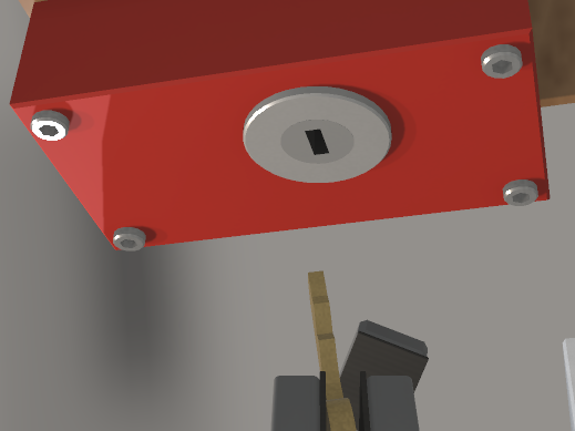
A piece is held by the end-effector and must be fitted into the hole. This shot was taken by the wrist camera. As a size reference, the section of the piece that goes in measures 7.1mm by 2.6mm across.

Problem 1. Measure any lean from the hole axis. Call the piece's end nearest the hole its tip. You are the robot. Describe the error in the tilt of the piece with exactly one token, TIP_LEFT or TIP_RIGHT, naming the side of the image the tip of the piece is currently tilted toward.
TIP_LEFT
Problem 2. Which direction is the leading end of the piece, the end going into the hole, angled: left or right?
left
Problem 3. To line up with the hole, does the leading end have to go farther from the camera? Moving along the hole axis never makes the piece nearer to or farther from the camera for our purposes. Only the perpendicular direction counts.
no
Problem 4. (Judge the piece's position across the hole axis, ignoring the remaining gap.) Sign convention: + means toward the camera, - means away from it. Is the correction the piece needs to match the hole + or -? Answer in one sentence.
The correction is +.
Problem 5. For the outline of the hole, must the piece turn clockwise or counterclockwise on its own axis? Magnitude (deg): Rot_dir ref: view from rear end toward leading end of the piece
counterclockwise, 13°
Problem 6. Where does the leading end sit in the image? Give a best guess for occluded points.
[315, 274]
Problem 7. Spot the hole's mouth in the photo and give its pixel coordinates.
[317, 142]
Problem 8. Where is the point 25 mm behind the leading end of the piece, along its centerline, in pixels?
[336, 418]
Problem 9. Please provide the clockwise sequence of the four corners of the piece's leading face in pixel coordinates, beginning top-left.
[307, 272], [323, 270], [323, 277], [307, 278]
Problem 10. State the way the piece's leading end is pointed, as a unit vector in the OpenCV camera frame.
[-0.13, -0.78, 0.61]
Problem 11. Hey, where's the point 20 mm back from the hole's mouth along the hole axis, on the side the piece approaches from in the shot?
[316, 237]
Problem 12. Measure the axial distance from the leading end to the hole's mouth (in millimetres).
25.5 mm
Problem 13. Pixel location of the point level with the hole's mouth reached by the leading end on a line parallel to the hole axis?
[316, 151]
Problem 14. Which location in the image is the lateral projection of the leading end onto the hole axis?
[315, 266]
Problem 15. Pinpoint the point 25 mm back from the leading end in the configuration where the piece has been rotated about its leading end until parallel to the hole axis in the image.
[313, 419]
